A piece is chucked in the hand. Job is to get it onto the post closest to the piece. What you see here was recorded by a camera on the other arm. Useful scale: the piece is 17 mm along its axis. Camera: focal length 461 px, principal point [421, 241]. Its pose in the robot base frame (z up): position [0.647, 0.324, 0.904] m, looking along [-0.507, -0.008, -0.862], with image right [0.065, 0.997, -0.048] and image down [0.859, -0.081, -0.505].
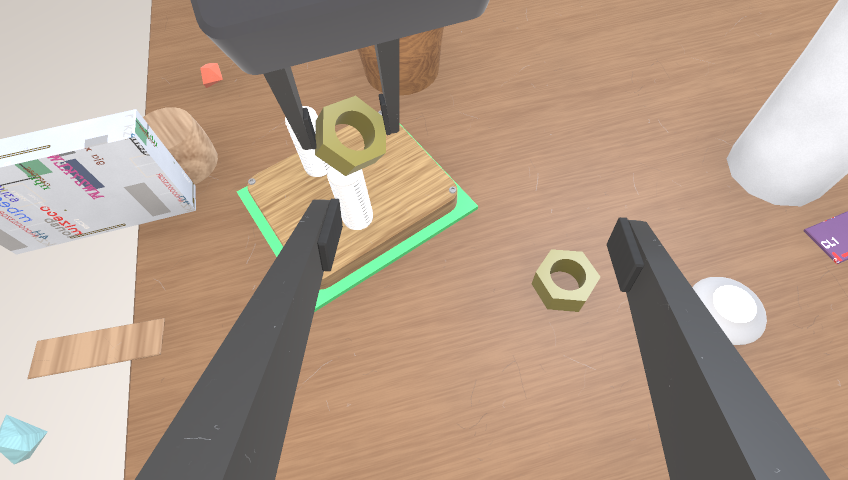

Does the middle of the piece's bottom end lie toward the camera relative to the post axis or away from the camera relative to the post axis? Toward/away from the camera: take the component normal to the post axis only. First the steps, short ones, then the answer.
Lower end at [345, 142], post at [344, 171]
Gap along the axis ≈ 17.8 mm
Pushed straight on, it lands at [351, 164]
Its miss has a component of 4.6 px away from the camera
Scale that way ≈ 1.38 px/mm
Offset = 4.6 / 1.38 = 3.3 mm
Final answer: away
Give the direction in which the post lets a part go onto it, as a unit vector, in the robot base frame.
[0.00, 0.00, -1.00]
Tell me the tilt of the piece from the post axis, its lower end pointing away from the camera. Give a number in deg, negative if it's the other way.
28
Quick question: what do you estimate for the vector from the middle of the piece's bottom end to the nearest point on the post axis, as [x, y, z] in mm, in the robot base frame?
[4.4, -4.1, 0.0]
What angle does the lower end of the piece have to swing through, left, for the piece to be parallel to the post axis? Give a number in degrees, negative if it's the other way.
-21
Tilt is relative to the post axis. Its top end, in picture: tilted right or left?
right
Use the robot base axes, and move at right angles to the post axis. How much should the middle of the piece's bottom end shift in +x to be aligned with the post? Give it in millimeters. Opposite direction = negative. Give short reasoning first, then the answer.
Move right ≈ -5.0 mm, along [-0.23, 0.97, 0.00]
Move away from the camera ≈ -3.3 mm, along [-0.97, -0.23, 0.00]
x: -5.0 × -0.23 + -3.3 × -0.97 = 4.4 mm
Final answer: 4.4
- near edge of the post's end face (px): [347, 183]
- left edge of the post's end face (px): [328, 175]
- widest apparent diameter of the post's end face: 33 px
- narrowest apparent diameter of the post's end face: 25 px
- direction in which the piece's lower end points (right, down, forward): [-0.43, 0.16, 0.89]
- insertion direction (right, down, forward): [0.05, 0.50, 0.86]
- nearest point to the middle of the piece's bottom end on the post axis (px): [337, 149]
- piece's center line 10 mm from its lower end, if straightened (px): [341, 129]
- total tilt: 34°
